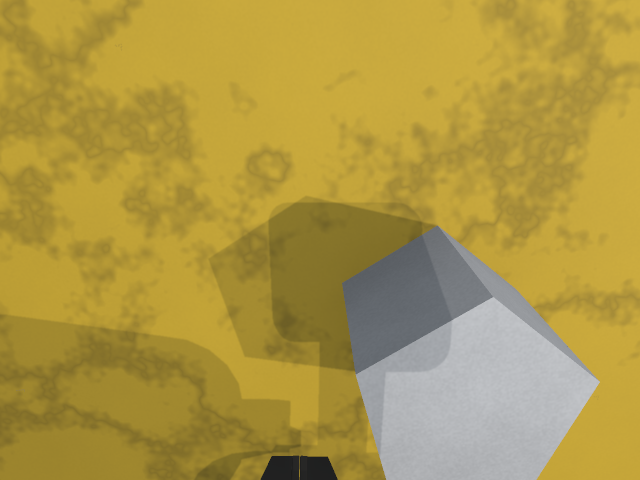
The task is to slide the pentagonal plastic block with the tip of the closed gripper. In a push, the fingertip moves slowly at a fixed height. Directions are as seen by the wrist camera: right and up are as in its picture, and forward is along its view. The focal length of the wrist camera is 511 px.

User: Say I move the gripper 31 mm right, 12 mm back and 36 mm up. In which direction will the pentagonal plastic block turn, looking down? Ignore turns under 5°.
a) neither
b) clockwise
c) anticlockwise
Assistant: a

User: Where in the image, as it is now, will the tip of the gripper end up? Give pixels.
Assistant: [411, 350]
